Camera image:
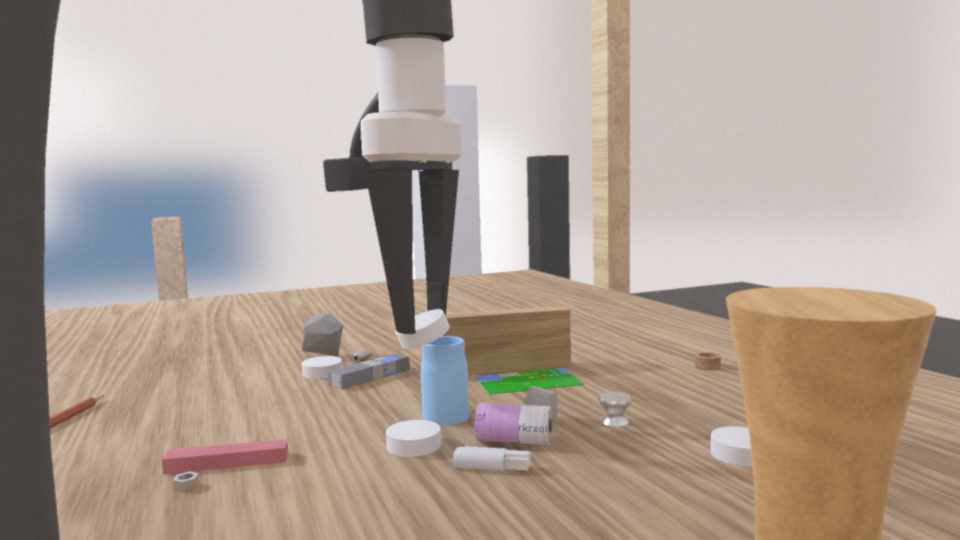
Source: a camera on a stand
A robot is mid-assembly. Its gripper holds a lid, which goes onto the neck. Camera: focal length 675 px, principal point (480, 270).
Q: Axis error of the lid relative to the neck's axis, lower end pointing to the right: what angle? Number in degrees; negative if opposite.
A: 20

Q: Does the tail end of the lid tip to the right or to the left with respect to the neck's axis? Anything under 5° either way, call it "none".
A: left

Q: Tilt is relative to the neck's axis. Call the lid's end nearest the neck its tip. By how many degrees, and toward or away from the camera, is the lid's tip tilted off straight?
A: 5 degrees, away from the camera.

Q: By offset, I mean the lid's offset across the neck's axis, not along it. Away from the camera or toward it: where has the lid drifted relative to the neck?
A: Toward it

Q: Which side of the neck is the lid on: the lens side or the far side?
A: the lens side

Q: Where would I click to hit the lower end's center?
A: (425, 336)

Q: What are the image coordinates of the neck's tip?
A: (443, 341)

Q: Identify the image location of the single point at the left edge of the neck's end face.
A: (422, 342)

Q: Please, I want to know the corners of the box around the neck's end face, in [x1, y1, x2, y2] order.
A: [422, 336, 463, 346]

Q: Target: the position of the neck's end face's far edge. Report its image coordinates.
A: (442, 336)

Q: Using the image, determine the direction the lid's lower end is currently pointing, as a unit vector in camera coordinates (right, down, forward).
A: [0.37, 0.90, 0.24]

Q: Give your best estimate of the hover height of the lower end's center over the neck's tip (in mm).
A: 10.1 mm

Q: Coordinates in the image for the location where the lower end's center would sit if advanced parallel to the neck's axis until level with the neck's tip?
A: (426, 349)

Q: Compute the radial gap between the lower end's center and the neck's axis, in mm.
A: 27.9 mm
